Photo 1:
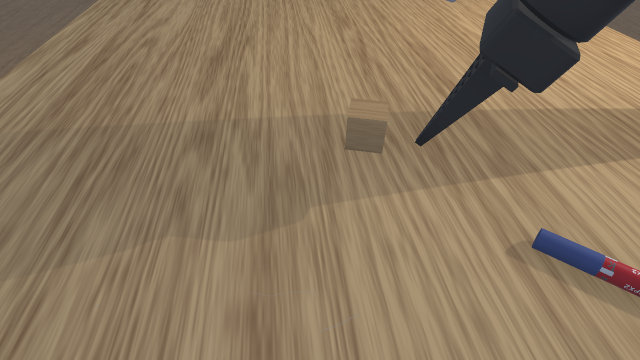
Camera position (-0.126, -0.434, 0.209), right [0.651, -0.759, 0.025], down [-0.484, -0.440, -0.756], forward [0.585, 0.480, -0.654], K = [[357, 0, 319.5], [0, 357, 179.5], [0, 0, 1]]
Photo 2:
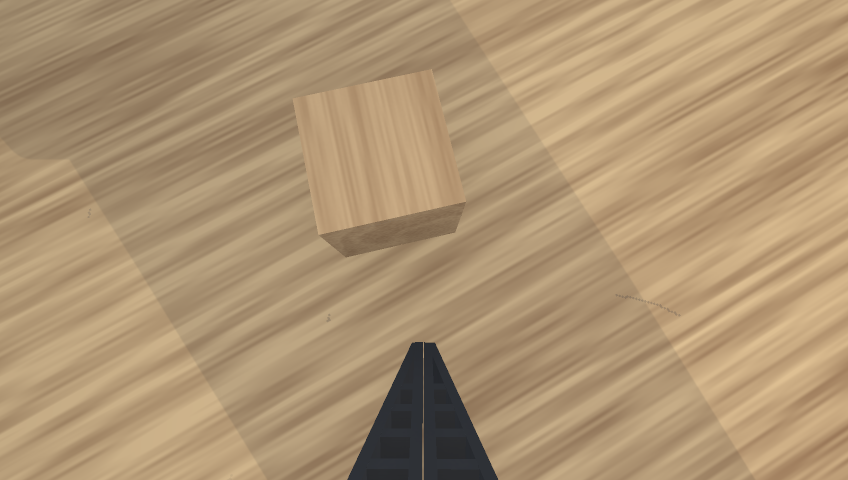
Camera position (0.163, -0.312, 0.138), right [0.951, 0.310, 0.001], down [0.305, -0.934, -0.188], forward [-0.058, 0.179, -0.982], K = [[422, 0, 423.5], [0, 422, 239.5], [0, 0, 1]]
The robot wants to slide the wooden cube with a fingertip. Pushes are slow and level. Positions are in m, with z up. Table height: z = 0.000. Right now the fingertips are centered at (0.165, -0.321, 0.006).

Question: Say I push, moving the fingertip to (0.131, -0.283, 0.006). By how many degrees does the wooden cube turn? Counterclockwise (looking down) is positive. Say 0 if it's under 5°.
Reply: -27

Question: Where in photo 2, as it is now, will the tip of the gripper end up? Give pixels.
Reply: (359, 204)

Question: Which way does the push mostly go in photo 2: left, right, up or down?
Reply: up

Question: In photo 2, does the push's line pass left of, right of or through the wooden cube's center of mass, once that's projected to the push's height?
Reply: Left of it

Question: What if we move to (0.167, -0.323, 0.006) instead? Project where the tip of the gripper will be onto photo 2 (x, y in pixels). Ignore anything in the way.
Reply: (425, 360)

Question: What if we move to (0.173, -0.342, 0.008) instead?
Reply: (424, 432)
